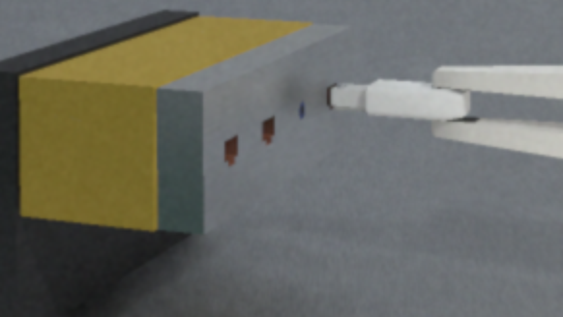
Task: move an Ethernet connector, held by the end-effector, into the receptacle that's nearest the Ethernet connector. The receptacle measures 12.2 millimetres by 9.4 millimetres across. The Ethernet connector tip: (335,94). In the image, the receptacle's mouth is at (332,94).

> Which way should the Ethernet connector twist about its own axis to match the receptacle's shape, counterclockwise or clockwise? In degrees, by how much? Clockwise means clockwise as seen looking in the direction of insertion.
Unclear from this view: probably between 11° clockwise and 20° counterclockwise. I'd look again from closer, or from another side.
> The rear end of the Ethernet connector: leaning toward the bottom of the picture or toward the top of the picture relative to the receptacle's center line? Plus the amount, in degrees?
0°
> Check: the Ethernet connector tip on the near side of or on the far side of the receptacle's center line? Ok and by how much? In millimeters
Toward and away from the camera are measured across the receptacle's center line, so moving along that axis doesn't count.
Unclear from this view: somewhere between 3.0 mm to the near side and 7.0 mm to the far side. A closer look or another angle would help.
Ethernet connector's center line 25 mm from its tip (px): (397,98)
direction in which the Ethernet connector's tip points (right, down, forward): [-0.91, -0.02, 0.41]
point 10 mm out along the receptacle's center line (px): (356,96)
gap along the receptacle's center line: 1.3 mm
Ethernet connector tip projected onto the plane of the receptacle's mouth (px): (332,94)
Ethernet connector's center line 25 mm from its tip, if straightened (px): (397,99)
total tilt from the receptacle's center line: 0°
